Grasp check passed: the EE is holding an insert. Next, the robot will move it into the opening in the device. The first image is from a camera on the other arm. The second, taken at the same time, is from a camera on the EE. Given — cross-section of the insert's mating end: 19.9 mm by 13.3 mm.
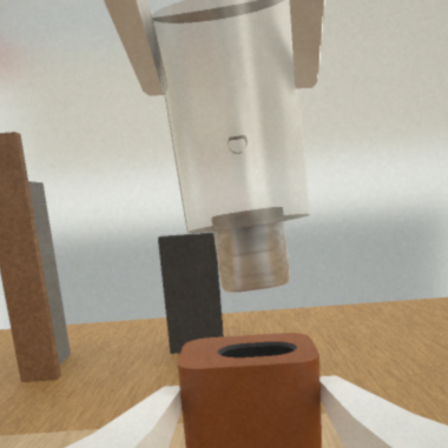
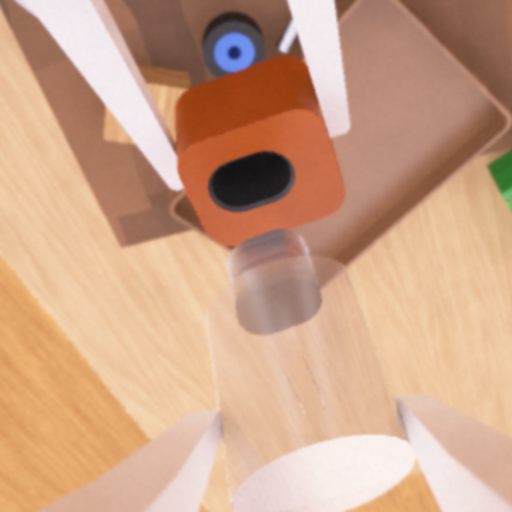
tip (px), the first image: (256, 285)
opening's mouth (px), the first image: (257, 349)
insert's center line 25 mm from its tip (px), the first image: (244, 196)
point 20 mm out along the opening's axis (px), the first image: (252, 277)
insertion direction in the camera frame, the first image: [0.07, 0.96, 0.26]
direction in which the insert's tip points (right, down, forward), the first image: [0.14, 0.94, 0.31]
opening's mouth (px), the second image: (251, 182)
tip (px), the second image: (266, 255)
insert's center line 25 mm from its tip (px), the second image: (282, 320)
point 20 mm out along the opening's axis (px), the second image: (258, 232)
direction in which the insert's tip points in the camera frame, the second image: [-0.15, -0.69, 0.71]
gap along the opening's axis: 16.5 mm
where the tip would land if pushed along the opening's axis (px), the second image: (260, 214)
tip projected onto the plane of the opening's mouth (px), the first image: (259, 340)

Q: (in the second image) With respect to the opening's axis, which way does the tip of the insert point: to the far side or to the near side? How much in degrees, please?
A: far side, 4°

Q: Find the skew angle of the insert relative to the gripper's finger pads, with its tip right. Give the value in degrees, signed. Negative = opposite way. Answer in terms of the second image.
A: -7

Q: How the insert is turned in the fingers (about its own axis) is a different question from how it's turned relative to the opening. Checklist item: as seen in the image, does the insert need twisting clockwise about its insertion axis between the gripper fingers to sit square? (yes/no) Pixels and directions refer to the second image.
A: Yes

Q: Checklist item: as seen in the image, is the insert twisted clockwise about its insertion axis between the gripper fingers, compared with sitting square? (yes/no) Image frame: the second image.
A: No

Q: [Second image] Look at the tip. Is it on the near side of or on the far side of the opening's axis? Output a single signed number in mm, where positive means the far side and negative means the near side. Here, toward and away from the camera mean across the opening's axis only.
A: +10.0

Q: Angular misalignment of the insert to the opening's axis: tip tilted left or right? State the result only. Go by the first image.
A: right

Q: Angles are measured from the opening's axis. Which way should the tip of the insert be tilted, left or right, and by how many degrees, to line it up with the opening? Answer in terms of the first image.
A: Left, 4 degrees

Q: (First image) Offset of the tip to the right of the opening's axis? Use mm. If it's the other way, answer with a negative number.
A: +0.9

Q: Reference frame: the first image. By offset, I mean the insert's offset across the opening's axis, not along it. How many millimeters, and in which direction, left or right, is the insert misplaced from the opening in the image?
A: 0.9 mm, right

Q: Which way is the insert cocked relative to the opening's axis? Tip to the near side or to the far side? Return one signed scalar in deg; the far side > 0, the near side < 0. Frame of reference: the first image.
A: +3
